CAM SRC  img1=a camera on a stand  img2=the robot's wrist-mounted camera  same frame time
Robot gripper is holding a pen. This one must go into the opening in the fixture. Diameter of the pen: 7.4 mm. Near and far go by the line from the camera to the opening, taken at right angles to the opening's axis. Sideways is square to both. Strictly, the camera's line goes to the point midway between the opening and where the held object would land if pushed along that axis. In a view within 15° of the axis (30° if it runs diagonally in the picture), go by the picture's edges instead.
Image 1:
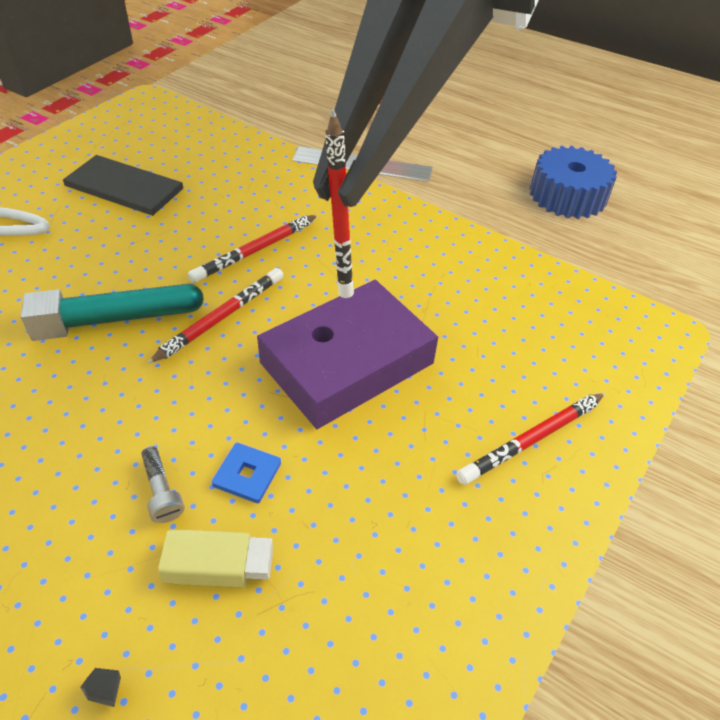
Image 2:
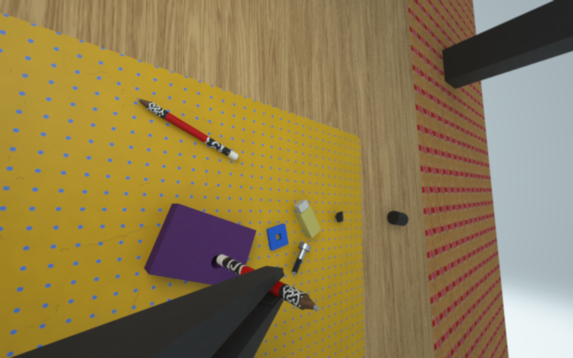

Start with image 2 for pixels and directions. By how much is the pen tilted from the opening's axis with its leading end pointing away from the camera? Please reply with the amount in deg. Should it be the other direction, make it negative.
-4
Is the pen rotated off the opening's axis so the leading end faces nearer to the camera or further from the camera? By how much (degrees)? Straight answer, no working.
Nearer, 4 deg
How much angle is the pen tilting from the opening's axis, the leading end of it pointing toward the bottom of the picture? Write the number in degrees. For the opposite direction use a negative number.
-1
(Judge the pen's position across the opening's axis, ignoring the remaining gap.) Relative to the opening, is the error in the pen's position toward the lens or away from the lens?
Toward the lens
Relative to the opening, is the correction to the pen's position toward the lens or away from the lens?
Away from the lens
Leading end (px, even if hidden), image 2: (220, 259)
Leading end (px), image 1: (346, 294)
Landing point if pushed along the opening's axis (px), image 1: (345, 330)
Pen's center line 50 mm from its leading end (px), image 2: (257, 278)
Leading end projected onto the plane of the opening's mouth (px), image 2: (208, 253)
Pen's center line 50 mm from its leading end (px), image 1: (340, 212)
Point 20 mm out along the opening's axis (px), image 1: (322, 306)
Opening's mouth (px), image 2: (217, 261)
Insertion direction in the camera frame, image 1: [-0.04, 0.66, 0.75]
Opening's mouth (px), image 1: (322, 333)
